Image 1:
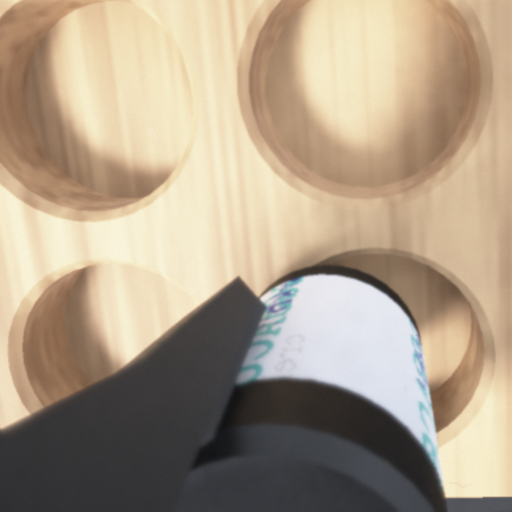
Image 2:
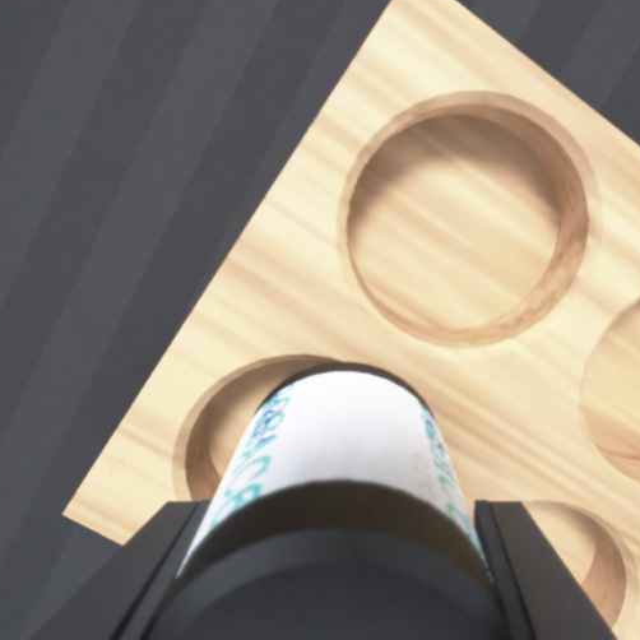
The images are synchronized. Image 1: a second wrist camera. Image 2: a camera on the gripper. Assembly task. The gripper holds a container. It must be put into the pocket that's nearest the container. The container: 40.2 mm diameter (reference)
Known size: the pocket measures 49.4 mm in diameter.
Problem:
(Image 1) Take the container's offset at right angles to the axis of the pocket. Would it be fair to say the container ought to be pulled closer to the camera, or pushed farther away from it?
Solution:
pushed

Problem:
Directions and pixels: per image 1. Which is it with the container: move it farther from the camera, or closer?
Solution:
Move it farther from the camera, 3 mm.

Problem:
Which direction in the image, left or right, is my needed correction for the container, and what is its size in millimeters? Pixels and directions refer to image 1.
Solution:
Right, 11 mm

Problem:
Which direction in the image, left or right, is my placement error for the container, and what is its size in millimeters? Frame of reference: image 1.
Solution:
Left, 11 mm
